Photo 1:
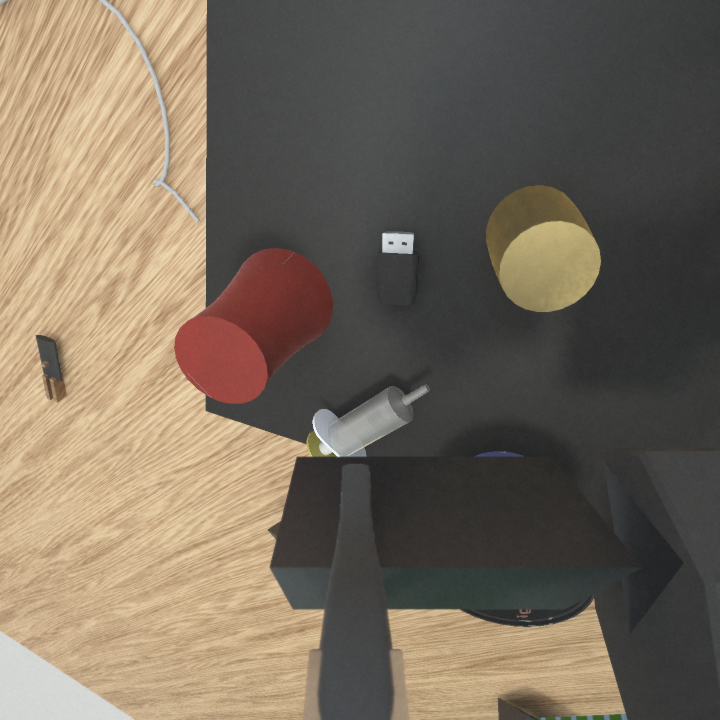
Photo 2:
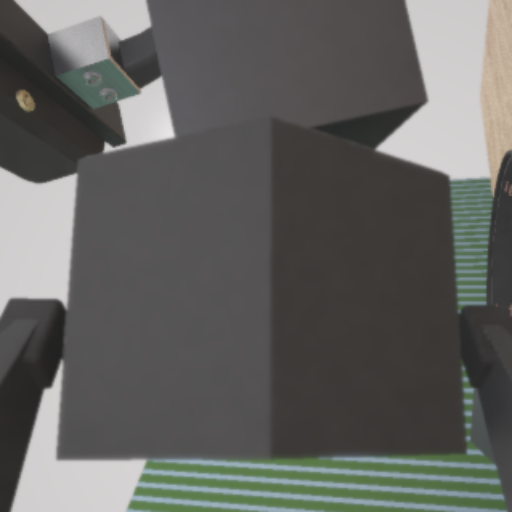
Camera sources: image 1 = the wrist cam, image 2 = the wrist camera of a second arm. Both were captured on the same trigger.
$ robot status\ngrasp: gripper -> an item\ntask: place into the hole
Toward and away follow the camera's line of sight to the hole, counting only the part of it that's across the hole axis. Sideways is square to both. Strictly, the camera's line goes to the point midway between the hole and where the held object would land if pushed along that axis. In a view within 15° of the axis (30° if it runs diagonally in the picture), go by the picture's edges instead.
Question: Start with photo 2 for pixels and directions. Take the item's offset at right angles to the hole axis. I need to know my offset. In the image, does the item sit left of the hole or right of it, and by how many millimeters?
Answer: Right of it, 5.7 mm

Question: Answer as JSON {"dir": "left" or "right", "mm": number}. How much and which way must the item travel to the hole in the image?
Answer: {"dir": "left", "mm": 5.7}

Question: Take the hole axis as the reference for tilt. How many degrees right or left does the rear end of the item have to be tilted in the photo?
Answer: 12° right.

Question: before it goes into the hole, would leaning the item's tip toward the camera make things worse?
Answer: no

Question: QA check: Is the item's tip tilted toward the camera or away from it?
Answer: The tip is tilted 6° away from the camera.

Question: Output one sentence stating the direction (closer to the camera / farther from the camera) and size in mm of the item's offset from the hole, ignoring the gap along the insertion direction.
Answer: The item is 2.5 mm farther from the camera.

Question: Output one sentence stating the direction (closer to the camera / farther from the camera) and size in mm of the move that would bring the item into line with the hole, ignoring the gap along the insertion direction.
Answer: Move it 2.5 mm closer to the camera.
